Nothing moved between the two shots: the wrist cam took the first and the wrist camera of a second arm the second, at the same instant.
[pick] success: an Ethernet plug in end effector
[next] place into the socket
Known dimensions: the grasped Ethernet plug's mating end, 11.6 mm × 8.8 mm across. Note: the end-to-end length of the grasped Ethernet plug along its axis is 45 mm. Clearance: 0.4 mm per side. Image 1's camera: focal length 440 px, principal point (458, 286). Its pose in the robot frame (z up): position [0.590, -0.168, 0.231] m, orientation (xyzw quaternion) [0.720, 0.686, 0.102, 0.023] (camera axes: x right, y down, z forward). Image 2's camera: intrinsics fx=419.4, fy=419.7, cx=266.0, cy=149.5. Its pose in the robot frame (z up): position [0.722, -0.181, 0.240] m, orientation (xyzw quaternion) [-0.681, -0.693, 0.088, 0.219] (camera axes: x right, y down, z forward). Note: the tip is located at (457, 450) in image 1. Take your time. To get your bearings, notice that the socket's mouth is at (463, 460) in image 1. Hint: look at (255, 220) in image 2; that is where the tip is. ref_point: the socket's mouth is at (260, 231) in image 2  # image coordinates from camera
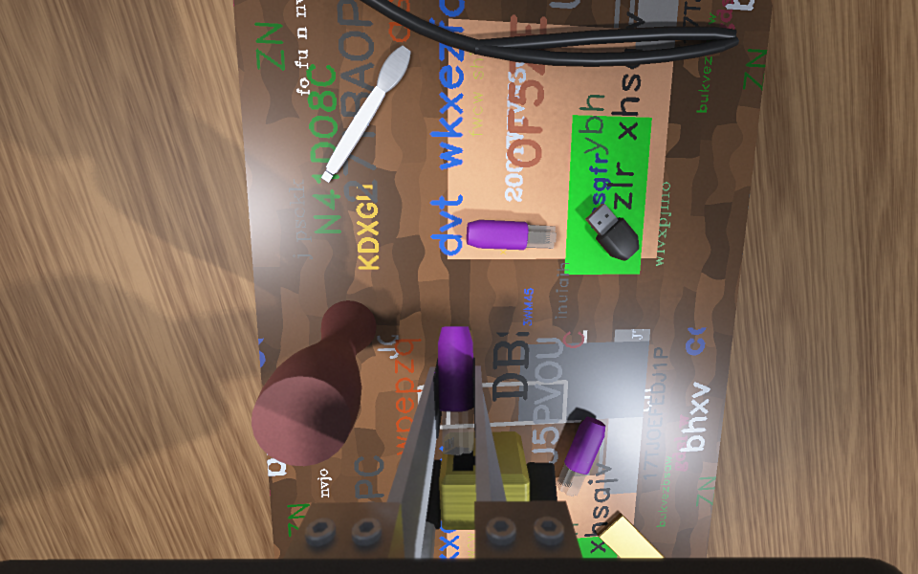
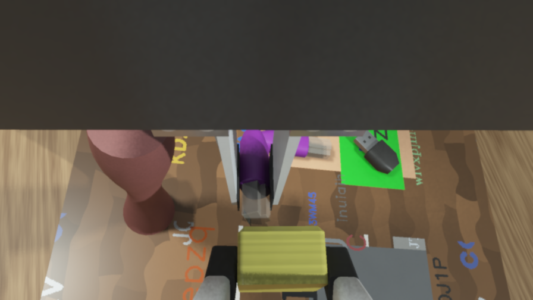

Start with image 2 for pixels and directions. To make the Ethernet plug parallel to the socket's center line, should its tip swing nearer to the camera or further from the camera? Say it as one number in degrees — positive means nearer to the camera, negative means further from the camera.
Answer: -19
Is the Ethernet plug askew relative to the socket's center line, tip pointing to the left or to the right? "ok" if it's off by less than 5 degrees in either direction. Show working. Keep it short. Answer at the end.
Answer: Tip at (255, 220)
30 mm back along its center line: (254, 162)
If it were straight, that would be at (254, 149)
The difference has a component of 0.5 px to the left
At about 2.35 px/mm, that's 0.5 / 2.35 = 0.2 mm
Its tail end leans asin(0.2 / 30) = 0° that way
Final answer: ok
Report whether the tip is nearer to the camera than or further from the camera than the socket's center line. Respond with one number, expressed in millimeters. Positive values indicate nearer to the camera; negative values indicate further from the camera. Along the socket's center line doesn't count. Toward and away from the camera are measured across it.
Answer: 0.0
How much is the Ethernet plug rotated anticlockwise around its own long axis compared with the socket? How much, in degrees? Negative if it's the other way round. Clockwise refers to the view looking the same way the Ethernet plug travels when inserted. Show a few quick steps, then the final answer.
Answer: Across its tip, its midline runs from (244, 223) to (265, 218)
Matched to the socket, that would run from (243, 221) to (266, 220)
So it's rolled about 22° clockwise
Final answer: -22
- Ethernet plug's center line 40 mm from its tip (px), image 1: (455, 341)
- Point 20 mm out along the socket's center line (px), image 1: (461, 410)
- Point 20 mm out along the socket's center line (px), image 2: (259, 181)
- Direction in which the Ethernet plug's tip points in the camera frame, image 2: [0.03, 0.74, -0.67]
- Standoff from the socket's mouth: 4.0 mm
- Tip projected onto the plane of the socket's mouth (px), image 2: (255, 231)
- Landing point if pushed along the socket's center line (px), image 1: (458, 460)
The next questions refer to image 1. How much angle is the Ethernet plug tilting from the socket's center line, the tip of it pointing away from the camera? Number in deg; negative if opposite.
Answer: -19
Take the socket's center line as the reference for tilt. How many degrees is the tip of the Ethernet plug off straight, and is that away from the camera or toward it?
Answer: 19°, toward the camera
